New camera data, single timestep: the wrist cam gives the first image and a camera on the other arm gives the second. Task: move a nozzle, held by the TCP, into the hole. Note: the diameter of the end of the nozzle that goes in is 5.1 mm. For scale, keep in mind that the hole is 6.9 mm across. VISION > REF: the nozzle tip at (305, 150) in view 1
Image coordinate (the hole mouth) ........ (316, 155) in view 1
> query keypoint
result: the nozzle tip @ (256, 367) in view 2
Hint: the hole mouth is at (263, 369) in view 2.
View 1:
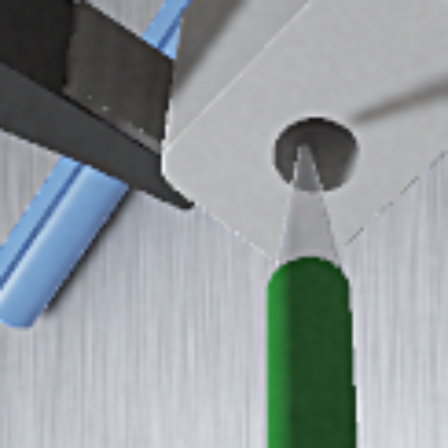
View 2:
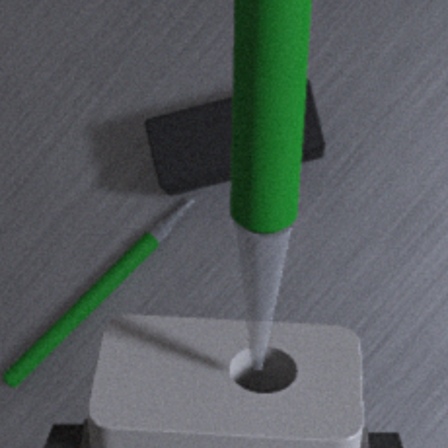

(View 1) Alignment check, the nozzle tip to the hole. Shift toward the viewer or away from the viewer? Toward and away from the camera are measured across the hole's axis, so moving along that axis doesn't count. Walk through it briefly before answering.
View 1: tip at (305, 150), hole at (316, 155)
View 2: tip at (256, 367), hole at (263, 369)
Let g be the gap along the axis, d the offset away from view 1's camera, and s the offset to the right in view 1
s ≈ -0.9 mm
In view 1 it looks -0.4 mm out along the axis: 0.52 g + 0.85 d = -0.4
In view 2 it looks -0.7 mm across the axis (right is positive): 0.77 d - 0.64 s = -0.7
Solving: g = 1.9 mm, d = -1.7 mm
So: Away
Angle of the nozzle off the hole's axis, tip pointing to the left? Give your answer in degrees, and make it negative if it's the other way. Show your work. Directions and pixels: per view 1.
Tip at (305, 150)
30 mm back along its center line: (311, 395)
If it were straight, that would be at (296, 387)
The difference has a component of 15.1 px to the right
At about 14.97 px/mm, that's 15.1 / 14.97 = 1.0 mm
Its tail end leans asin(1.0 / 30) = 2° that way, so its tip points to the left
So: 2
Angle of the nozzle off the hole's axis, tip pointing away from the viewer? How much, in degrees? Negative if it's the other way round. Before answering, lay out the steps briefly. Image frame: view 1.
If it were straight, the nozzle would be seen about 32° from end-on
It's seen about 33° from end-on
Its tail end leans 33 - 32 = 1° away from the viewer, so its tip points toward the viewer
So: -1
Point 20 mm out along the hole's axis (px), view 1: (312, 303)
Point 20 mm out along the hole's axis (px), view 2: (272, 207)
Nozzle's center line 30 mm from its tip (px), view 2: (268, 92)
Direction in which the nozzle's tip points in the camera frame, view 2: [-0.01, 0.76, 0.65]
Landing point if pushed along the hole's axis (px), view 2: (256, 380)
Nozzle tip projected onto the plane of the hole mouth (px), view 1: (305, 137)
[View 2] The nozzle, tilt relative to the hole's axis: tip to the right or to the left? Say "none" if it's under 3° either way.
none
